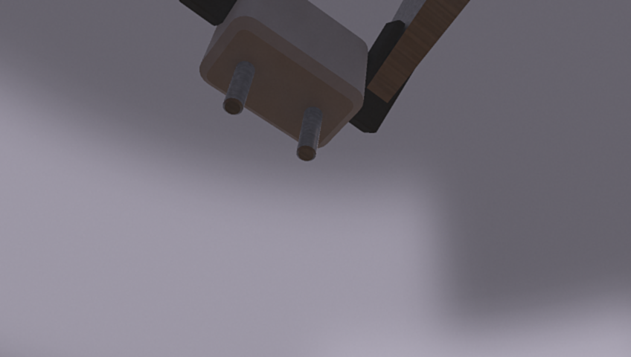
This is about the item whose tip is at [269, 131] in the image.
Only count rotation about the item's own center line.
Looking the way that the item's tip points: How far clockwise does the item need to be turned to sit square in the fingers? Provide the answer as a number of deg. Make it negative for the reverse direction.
-1.8
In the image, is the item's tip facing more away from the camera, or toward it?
toward
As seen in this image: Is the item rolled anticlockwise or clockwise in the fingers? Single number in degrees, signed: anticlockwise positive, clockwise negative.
1.8
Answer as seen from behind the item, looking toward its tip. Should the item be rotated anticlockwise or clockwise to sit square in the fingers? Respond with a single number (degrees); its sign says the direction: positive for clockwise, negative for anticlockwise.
-1.8
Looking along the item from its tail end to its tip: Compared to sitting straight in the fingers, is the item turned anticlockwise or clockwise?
clockwise
